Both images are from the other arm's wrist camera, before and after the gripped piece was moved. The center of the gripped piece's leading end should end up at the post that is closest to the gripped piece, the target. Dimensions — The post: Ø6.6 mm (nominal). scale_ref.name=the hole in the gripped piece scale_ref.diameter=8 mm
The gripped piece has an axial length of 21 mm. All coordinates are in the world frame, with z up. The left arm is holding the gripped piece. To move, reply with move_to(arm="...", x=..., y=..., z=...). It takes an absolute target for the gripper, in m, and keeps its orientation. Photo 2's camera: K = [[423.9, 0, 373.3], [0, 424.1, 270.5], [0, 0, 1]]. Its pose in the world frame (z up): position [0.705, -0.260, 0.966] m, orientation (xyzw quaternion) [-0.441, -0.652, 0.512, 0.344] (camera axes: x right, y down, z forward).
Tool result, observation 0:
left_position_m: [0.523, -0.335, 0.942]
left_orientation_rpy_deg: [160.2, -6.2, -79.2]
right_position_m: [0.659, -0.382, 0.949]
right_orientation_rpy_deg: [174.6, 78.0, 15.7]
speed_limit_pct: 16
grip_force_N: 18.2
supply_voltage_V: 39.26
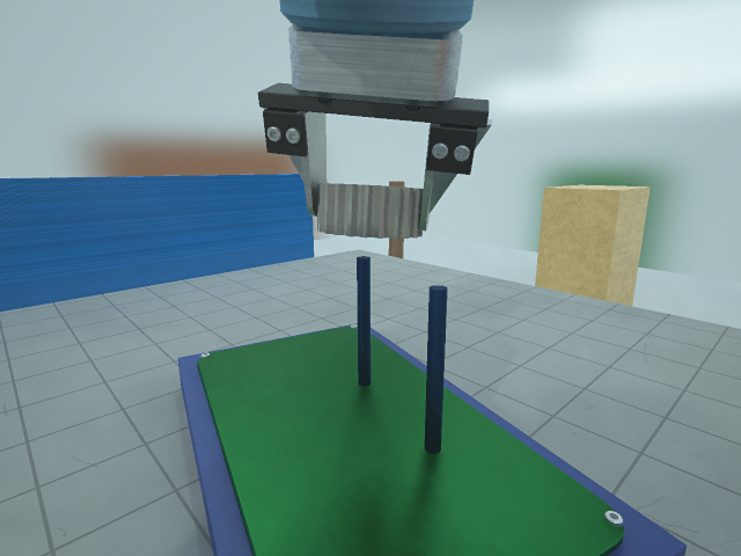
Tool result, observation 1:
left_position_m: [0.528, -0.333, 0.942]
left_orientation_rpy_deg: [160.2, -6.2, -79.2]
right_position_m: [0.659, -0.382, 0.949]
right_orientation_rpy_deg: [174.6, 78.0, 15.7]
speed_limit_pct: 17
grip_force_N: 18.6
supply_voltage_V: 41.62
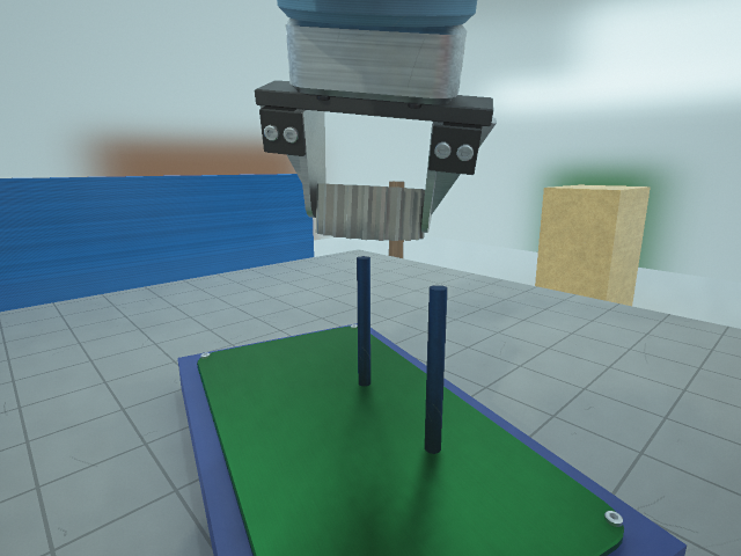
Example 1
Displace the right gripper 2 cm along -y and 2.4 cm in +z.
move_to(arm="right", x=0.659, y=-0.402, z=0.973)
